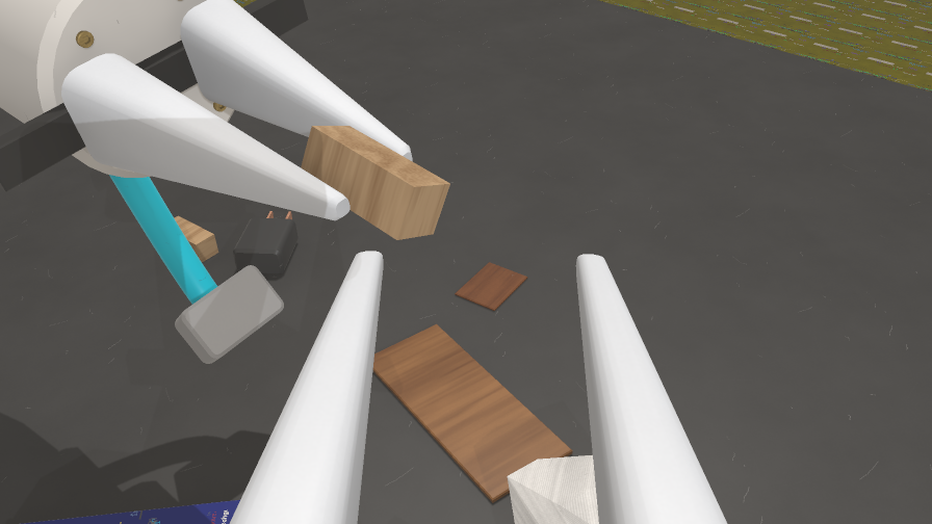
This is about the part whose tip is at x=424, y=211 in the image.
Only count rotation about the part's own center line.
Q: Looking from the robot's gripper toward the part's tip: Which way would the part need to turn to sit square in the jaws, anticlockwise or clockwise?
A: clockwise

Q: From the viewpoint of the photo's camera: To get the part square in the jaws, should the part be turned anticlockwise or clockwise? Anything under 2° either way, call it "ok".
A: anticlockwise

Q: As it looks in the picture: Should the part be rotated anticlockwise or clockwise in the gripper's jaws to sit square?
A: anticlockwise

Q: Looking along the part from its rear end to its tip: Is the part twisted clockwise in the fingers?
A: no
